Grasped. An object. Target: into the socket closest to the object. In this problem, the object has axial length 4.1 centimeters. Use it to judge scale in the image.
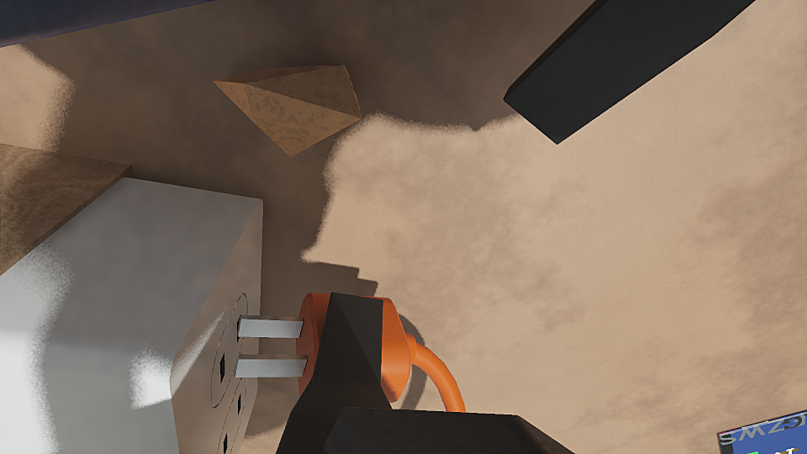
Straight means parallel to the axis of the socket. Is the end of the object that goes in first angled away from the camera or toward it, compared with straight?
toward
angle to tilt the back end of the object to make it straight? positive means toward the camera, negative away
+14°
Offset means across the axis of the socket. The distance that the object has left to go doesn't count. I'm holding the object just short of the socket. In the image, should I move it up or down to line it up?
down
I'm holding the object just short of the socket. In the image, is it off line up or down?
up
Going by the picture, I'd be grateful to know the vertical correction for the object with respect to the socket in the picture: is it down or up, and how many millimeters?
Down, 0.8 mm
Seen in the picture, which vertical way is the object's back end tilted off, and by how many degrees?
Up, 6°
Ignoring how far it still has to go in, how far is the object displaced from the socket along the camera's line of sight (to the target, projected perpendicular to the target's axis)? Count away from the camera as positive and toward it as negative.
-4.2 mm
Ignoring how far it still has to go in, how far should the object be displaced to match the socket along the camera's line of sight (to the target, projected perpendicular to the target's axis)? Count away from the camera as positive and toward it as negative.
+4.2 mm
